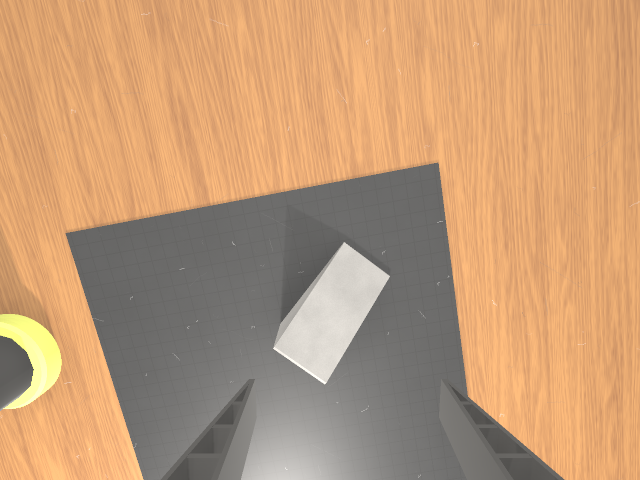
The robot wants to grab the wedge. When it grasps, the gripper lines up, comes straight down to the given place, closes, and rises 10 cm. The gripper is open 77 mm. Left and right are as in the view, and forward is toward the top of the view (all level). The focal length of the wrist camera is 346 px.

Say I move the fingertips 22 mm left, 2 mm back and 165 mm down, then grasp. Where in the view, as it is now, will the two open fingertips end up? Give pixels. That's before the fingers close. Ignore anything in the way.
[266, 284] and [352, 284]

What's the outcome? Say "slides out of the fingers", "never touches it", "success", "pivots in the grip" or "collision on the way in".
slides out of the fingers
